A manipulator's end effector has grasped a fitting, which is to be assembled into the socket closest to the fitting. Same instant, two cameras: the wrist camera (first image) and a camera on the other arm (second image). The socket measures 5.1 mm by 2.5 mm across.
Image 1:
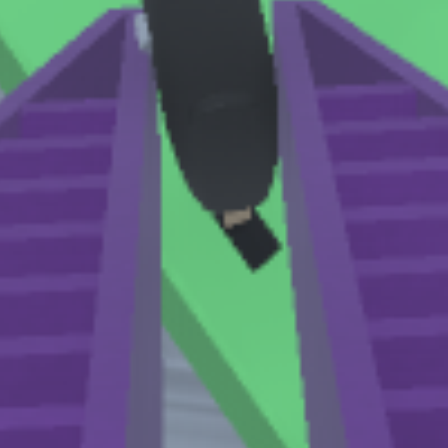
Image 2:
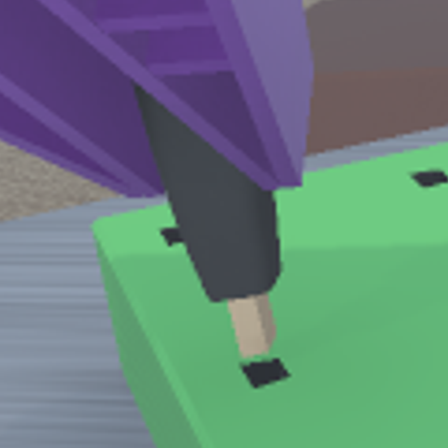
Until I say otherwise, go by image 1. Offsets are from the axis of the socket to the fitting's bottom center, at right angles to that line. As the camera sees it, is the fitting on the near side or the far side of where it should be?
the far side
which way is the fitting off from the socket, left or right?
left
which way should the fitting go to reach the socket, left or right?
right
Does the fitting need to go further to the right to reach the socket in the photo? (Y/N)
Y
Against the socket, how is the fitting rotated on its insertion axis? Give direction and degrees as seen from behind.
Clockwise 23°
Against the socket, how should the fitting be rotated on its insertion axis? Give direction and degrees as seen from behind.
Anticlockwise 23°
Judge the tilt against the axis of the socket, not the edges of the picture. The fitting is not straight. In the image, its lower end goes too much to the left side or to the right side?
right
